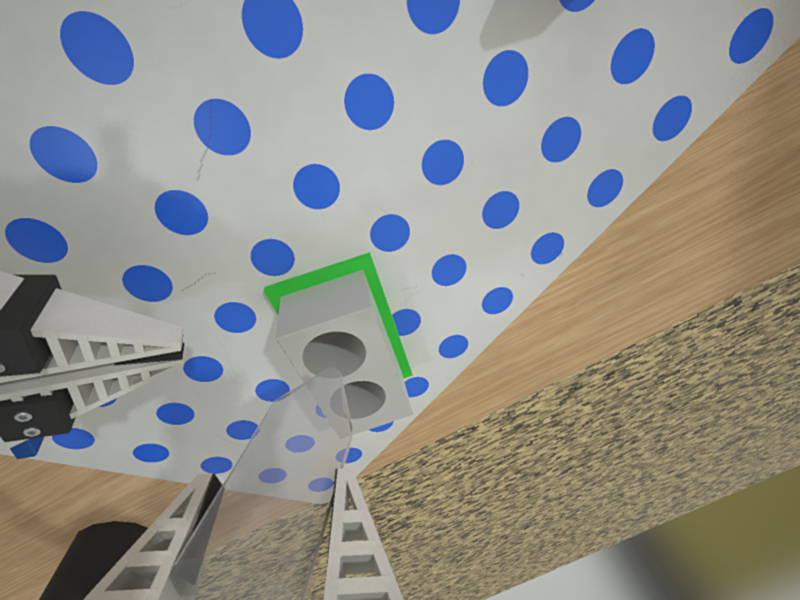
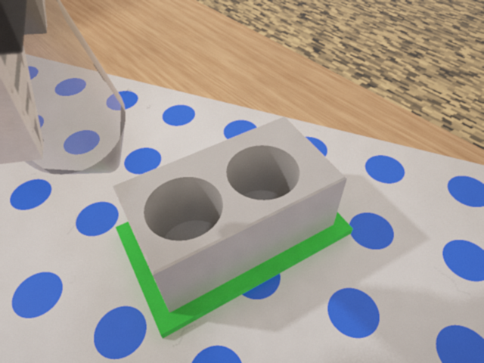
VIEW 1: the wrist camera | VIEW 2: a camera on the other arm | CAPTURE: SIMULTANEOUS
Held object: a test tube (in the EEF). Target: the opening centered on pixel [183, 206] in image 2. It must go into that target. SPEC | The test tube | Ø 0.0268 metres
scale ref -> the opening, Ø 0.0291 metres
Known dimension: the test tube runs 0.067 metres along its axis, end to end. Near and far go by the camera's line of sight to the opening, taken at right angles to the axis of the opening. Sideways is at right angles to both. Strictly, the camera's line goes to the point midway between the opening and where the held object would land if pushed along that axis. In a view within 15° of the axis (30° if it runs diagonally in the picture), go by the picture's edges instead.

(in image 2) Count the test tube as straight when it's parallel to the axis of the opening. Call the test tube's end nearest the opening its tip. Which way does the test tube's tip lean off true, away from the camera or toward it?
Away

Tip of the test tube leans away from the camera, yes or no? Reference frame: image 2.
Yes

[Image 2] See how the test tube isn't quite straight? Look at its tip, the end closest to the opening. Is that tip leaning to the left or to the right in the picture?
Right

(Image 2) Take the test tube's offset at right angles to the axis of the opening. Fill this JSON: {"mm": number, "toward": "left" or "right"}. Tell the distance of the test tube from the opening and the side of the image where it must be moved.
{"mm": 18, "toward": "right"}

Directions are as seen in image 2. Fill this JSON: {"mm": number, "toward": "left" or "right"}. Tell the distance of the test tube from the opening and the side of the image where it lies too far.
{"mm": 18, "toward": "left"}
